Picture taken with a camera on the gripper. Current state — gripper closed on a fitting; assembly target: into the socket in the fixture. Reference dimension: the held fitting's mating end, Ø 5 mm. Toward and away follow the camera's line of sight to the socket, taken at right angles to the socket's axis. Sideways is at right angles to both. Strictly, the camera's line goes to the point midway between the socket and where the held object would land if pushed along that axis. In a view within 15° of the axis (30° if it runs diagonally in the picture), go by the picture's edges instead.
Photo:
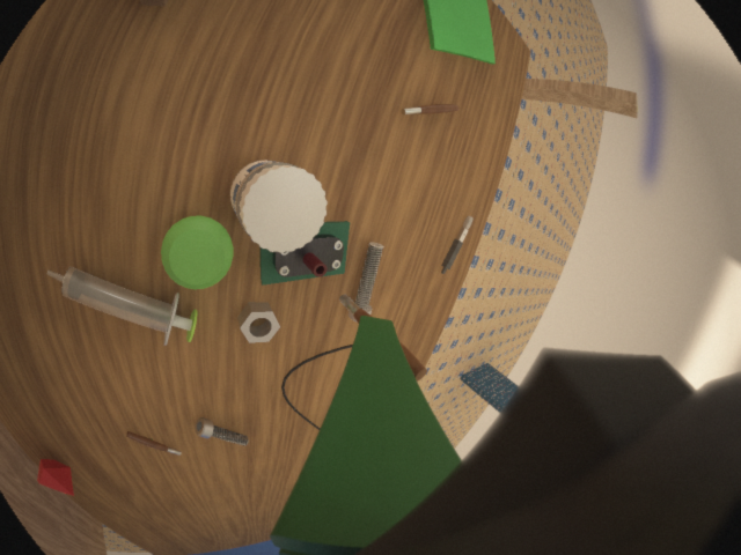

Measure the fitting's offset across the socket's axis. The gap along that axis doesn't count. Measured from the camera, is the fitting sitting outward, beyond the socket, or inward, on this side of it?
Outward

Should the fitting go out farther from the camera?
No

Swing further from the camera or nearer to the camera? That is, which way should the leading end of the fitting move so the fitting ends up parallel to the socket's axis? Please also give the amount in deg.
0°

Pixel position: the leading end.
[343, 298]

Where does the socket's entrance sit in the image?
[320, 270]

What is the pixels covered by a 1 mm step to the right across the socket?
1.7

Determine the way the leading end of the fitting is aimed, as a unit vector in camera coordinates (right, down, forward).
[-0.54, -0.42, 0.73]

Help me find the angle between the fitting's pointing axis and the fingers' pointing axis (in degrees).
34

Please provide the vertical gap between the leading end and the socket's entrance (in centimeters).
2.89

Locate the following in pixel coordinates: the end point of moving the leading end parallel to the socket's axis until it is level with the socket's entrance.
[321, 275]
